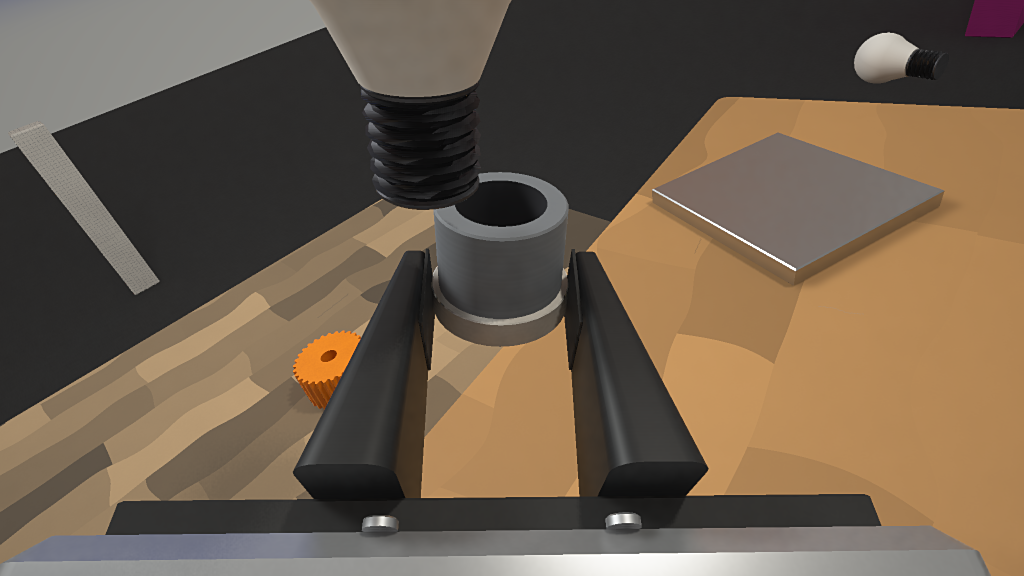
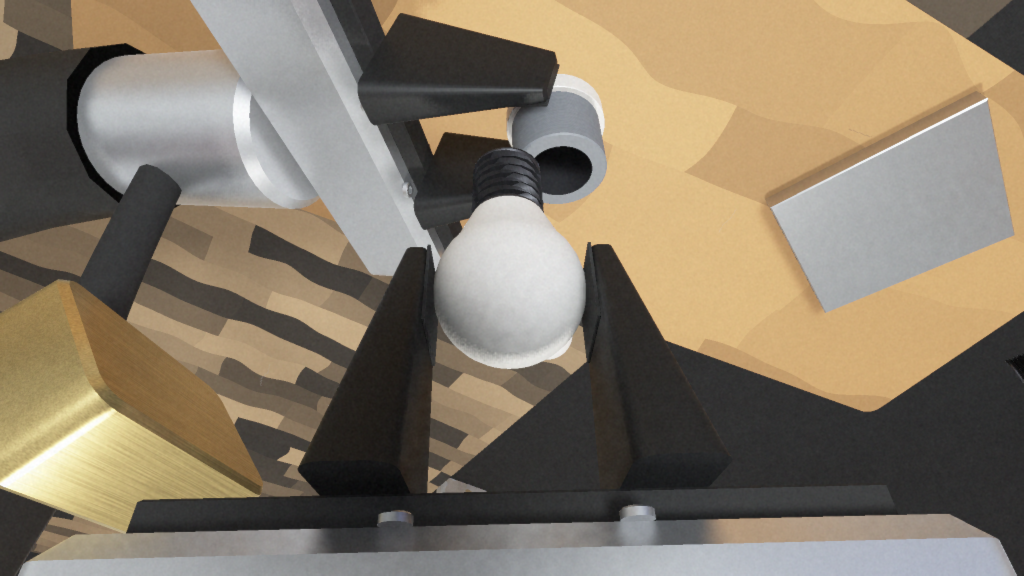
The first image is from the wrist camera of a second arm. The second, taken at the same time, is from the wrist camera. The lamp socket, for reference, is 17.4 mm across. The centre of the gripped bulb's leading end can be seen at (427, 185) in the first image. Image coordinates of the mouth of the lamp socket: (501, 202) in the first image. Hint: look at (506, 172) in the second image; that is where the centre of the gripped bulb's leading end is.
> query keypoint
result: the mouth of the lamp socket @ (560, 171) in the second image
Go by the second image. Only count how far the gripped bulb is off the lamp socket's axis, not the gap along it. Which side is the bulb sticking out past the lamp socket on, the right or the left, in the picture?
left
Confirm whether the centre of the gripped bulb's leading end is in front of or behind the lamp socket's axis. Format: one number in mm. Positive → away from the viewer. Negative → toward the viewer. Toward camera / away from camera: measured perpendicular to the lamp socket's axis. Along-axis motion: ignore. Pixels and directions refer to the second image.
-10
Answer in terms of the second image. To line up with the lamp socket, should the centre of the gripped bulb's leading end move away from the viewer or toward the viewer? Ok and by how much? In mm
Away, 10 mm
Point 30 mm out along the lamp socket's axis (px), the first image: (503, 30)
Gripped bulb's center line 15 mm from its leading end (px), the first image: (420, 89)
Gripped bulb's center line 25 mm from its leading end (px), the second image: (508, 249)
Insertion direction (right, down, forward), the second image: [-0.02, -0.80, 0.60]
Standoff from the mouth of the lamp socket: 10 mm
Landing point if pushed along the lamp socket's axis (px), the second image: (505, 145)
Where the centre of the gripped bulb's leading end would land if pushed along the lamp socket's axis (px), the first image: (431, 238)
